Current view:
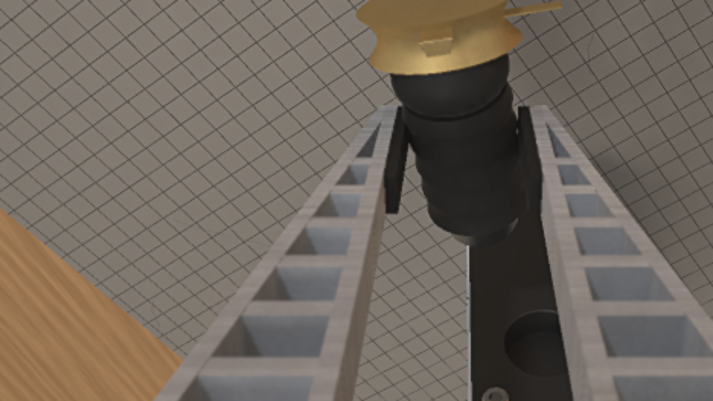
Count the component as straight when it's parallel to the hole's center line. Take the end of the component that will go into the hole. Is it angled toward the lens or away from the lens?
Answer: Away from the lens
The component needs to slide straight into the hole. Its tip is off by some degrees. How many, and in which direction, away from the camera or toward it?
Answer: 6.5 degrees, away from the camera.
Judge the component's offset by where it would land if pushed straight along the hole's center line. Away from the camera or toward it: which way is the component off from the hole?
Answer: away
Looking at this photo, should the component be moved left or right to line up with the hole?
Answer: It should be moved right.
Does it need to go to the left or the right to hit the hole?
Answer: right
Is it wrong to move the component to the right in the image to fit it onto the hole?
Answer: No
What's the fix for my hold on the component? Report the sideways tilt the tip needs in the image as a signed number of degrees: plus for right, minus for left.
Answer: -5.4°
